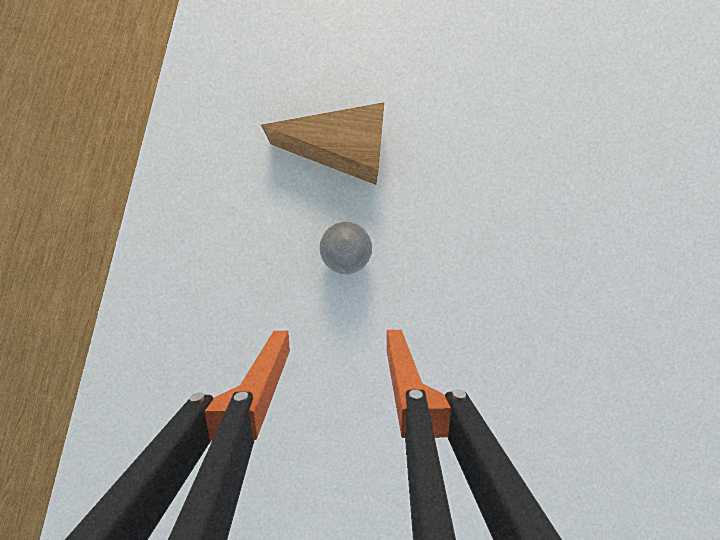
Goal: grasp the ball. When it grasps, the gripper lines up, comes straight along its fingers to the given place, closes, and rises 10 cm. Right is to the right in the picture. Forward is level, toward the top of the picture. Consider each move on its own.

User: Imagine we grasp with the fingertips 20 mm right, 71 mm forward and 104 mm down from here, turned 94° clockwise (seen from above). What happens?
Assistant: A finger catches its edge, and pushes it aside.

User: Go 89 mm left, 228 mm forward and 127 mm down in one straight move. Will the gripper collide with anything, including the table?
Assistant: Yes.
